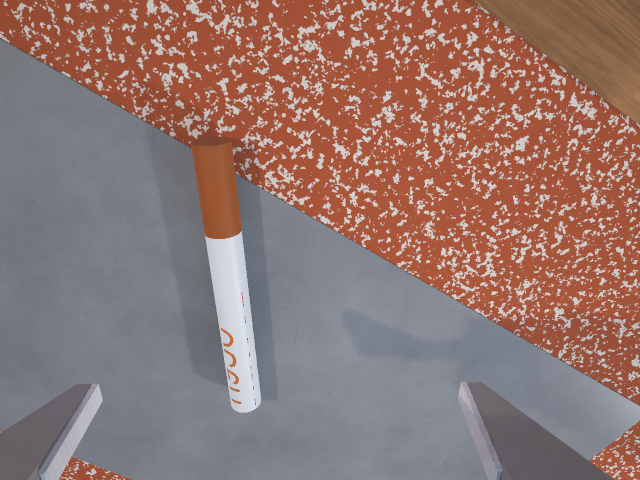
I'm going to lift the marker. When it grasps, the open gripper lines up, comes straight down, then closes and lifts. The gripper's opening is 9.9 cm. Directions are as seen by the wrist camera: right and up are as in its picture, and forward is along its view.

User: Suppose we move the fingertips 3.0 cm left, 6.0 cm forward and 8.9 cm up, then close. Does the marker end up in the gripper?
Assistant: No

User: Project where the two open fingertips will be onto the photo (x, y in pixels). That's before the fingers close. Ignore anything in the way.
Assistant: (96, 122) and (340, 122)

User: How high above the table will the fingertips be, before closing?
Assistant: 0.3 cm
